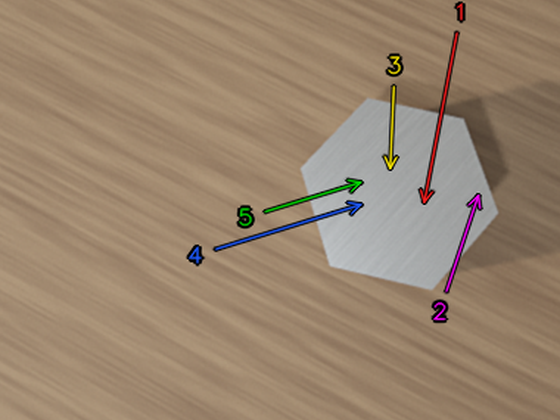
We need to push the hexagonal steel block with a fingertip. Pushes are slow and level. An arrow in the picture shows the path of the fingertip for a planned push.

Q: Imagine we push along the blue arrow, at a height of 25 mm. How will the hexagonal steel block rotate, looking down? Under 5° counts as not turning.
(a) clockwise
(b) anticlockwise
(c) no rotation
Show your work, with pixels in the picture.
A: The push goes from (215, 249) to (360, 204).
In the picture, it goes mostly right.
The center of mass is at (391, 196).
The push's line passes through the center of mass.
Pushing right, through the center of mass, slides it with almost no turn.
Answer: c
